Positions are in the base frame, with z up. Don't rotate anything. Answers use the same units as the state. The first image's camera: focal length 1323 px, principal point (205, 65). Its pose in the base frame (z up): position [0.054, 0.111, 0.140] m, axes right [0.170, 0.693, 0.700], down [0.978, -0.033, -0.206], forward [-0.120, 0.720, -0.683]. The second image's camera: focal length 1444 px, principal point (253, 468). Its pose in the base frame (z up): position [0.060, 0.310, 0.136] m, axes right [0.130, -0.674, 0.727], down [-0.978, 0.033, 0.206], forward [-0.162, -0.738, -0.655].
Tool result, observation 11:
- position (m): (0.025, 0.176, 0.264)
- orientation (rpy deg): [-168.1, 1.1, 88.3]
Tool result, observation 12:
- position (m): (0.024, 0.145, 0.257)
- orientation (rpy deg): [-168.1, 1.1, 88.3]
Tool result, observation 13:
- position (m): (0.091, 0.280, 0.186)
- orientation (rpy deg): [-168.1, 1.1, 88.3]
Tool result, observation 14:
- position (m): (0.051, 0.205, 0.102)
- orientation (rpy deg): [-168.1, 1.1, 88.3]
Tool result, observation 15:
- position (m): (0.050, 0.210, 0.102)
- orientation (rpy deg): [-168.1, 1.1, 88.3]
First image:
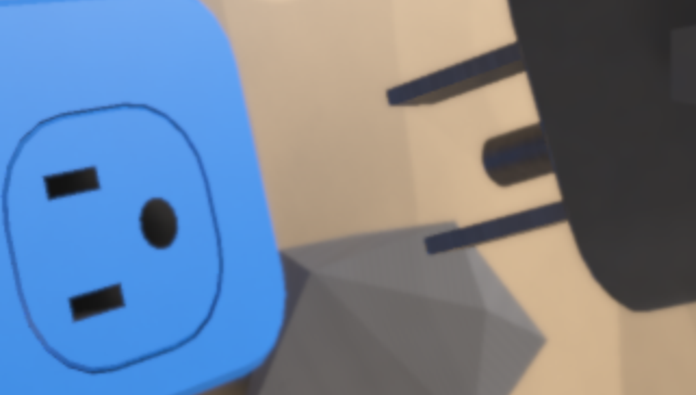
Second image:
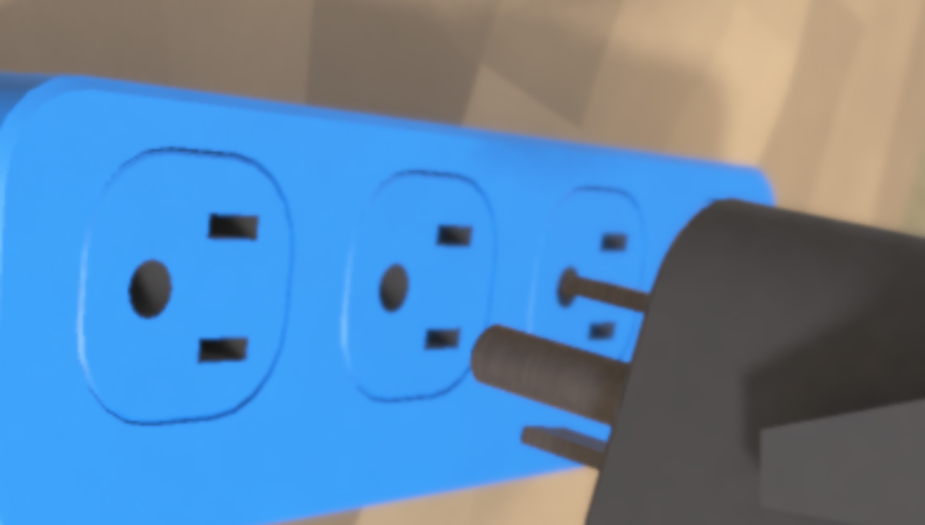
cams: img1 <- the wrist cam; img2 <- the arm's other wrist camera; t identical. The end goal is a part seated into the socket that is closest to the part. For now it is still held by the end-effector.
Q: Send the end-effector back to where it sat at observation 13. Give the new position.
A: (0.091, 0.280, 0.186)
